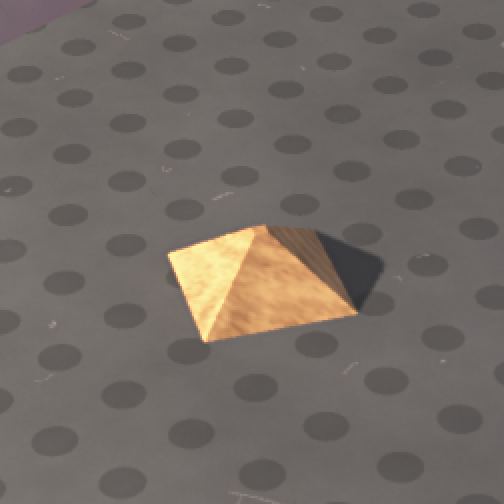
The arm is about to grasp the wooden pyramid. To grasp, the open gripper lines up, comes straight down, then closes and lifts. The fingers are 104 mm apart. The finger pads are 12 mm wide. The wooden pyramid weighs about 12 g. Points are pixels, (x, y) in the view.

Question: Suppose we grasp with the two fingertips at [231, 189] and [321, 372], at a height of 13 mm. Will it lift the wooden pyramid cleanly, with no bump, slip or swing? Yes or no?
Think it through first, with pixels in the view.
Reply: Way in: clear.
The fingers overlap it by 8 mm from their tips.
They meet a corner or a slope.
That's too steep for friction to hold.
Answer: No
